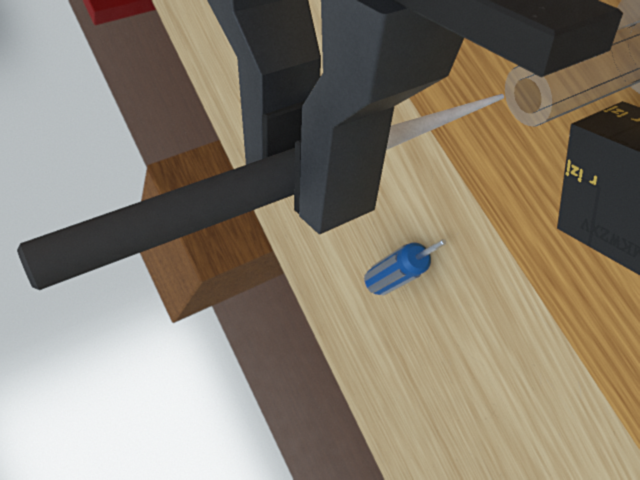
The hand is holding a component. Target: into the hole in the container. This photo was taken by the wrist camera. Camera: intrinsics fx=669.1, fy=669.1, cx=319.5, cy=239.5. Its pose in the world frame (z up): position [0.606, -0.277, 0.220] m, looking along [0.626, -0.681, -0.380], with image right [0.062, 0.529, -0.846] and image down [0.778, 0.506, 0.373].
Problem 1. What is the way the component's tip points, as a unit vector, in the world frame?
[0.00, 0.04, -1.00]
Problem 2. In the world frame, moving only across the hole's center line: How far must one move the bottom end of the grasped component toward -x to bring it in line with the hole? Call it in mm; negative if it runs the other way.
-0.3
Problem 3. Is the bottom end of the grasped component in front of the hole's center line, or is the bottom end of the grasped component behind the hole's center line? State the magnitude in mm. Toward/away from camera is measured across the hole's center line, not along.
2.6 mm behind
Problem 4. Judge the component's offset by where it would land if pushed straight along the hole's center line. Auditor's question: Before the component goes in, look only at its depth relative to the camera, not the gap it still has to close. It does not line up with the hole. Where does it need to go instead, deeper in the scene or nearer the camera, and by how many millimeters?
Nearer the camera, 2.6 mm
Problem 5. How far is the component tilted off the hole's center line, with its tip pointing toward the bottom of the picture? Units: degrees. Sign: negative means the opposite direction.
+1
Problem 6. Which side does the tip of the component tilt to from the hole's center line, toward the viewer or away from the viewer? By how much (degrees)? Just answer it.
2 deg toward
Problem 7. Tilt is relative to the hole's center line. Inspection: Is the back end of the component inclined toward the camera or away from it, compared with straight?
The back end is inclined 2° away from the camera.
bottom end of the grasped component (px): [502, 96]
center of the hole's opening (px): [527, 96]
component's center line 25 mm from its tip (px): [421, 125]
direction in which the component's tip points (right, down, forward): [0.87, -0.35, 0.35]
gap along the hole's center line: 5.2 mm
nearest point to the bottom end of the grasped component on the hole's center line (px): [512, 102]
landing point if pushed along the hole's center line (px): [517, 90]
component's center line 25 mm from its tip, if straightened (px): [423, 127]
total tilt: 2 deg
